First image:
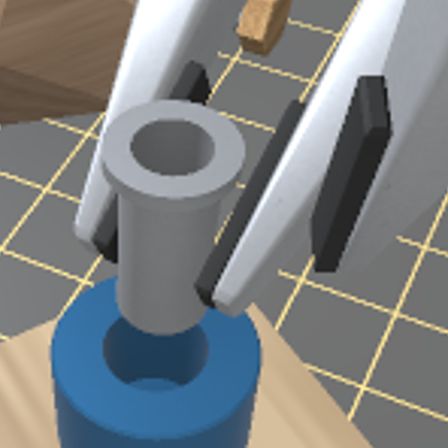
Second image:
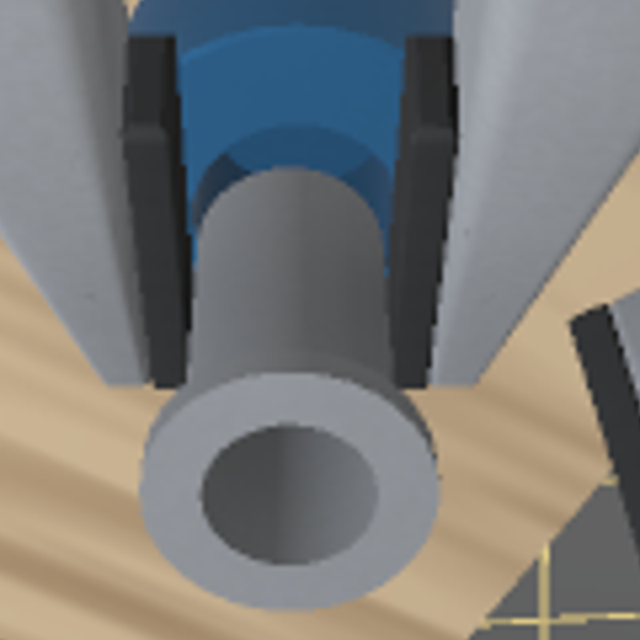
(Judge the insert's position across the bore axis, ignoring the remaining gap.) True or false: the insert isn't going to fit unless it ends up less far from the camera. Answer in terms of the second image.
False
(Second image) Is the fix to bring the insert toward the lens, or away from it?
Away from the lens, 2 mm.
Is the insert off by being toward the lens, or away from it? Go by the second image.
Toward the lens, 2 mm.
